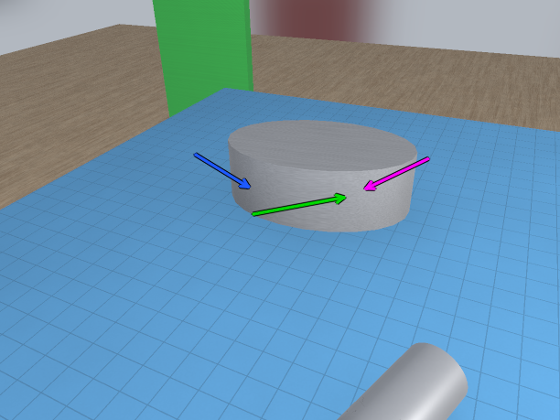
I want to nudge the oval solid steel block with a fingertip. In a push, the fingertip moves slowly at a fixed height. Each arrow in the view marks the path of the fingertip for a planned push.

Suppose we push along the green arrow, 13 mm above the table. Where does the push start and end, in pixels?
From (253, 214) to (343, 197)

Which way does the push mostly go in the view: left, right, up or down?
right

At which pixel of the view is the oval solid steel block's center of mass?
(318, 171)

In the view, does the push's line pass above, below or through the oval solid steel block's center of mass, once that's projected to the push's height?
Below it

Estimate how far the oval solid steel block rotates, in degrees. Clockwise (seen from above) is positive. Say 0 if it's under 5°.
-28
